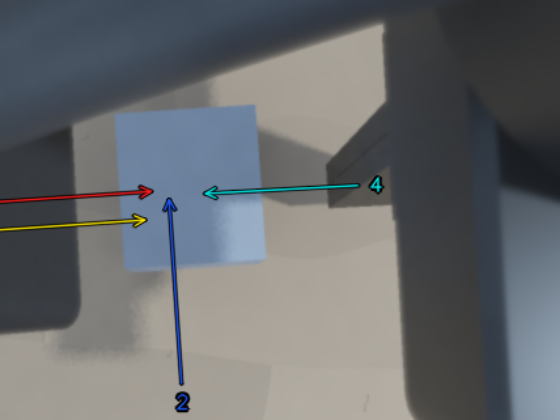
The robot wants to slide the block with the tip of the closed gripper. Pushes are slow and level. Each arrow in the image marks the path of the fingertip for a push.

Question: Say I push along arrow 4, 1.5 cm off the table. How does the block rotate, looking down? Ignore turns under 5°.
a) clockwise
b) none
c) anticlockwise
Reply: b
